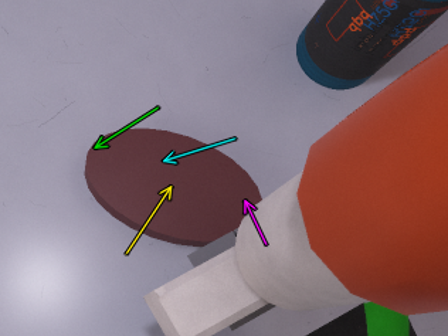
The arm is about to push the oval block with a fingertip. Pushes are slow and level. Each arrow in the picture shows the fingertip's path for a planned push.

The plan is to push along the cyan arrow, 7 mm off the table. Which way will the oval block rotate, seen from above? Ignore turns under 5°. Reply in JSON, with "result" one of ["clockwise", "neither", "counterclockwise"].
{"result": "counterclockwise"}
